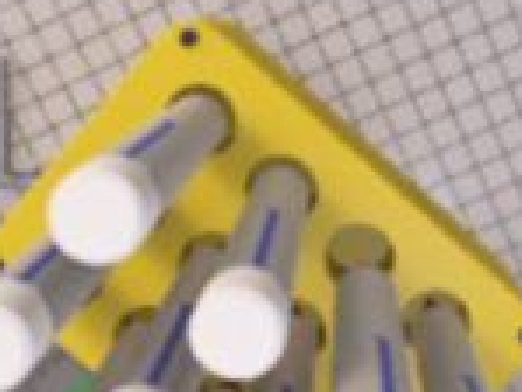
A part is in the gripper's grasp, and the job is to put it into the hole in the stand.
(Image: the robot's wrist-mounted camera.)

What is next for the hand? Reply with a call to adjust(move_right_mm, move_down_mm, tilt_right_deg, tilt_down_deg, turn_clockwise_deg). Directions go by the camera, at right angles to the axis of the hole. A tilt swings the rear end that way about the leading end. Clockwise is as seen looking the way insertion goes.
adjust(-0.7, 0.4, 0, 0, 0)
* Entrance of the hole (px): (359, 258)
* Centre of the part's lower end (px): (363, 263)
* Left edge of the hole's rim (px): (324, 258)
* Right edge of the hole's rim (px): (394, 258)
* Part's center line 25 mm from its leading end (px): (365, 293)
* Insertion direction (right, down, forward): [0.00, -0.23, 0.97]
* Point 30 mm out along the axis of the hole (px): (361, 293)
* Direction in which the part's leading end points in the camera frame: [0.00, -0.23, 0.97]

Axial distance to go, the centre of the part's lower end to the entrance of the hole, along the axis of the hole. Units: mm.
Unclear from nearly end-on: roughly 0 to 24 mm. A side view would settle it.
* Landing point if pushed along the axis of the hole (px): (362, 256)
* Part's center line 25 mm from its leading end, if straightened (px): (365, 293)
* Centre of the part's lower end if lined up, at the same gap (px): (360, 264)
